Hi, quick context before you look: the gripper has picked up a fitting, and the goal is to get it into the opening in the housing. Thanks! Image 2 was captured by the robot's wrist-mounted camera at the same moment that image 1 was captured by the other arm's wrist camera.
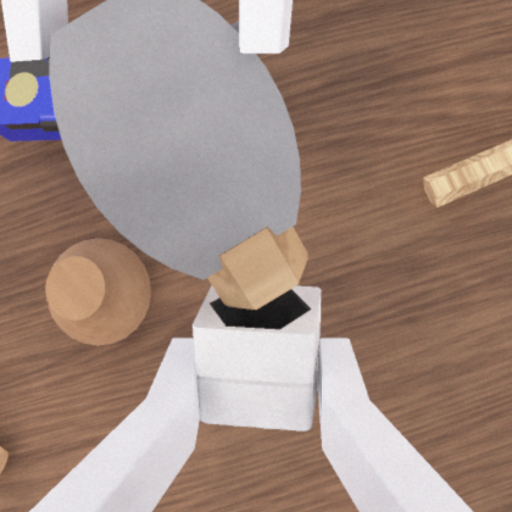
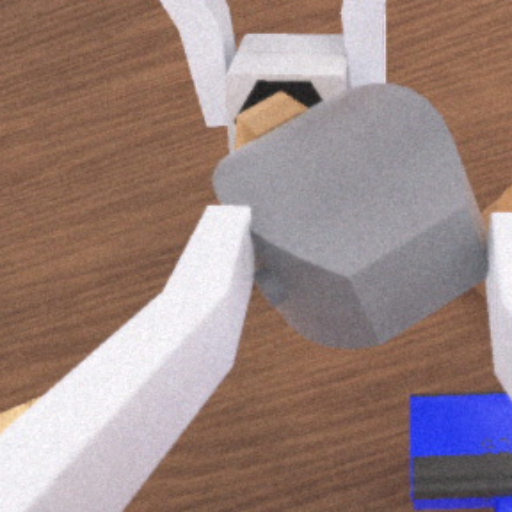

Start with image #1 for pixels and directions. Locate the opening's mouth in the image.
(259, 306)
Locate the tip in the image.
(268, 282)
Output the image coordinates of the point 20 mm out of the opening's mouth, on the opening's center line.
(258, 214)
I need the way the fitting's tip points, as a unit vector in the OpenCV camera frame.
[0.46, 0.78, 0.42]
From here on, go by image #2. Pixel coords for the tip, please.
(274, 137)
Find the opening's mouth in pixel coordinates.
(285, 122)
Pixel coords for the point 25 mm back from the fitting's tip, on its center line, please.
(322, 182)
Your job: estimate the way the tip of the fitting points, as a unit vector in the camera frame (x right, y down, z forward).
[-0.44, -0.31, 0.84]
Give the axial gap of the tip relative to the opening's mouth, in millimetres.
5.1
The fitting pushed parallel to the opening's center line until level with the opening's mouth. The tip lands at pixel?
(277, 126)
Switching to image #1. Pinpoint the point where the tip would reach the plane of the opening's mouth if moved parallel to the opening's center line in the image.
(268, 304)
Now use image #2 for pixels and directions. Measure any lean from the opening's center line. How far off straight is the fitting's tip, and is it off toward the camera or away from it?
14°, away from the camera
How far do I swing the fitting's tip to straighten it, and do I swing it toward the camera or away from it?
14°, toward the camera
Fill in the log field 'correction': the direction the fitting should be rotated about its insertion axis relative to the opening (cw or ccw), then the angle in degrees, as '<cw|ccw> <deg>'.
cw 21
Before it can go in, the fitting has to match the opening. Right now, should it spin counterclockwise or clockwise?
clockwise
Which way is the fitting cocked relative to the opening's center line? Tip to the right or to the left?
left
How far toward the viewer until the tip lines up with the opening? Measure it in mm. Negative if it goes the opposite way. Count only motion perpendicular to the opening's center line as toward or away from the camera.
1.4
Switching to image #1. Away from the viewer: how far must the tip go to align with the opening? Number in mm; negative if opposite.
-0.7
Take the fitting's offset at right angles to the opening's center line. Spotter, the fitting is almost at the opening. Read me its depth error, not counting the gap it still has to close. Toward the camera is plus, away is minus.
-0.7 mm
